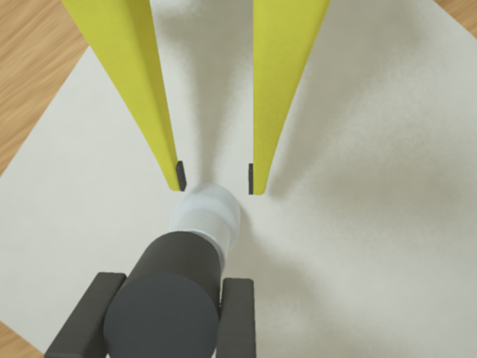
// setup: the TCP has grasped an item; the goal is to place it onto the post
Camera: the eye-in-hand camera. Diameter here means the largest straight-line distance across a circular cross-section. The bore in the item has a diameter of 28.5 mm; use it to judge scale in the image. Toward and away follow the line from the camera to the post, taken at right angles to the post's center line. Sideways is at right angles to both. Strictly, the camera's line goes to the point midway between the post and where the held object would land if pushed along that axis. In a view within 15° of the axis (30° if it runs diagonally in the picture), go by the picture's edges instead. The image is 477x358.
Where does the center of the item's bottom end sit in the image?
[179, 271]

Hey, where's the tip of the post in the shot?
[192, 260]

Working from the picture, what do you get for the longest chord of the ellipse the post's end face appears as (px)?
64

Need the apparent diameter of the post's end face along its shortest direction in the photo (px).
57

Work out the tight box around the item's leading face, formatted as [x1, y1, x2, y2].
[138, 230, 221, 312]

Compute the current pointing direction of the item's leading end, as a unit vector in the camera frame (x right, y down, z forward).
[-0.03, 0.00, 1.00]

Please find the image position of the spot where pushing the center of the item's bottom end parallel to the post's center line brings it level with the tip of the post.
[184, 259]

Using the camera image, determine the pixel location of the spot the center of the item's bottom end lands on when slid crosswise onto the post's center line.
[187, 272]

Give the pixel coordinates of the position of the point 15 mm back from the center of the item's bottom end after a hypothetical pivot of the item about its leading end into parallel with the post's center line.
[166, 304]

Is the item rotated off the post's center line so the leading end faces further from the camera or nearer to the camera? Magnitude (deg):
10.2° further

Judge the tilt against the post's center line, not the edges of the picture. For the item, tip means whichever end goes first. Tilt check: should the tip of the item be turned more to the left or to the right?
right

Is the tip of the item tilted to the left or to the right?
The tip is tilted to the left.
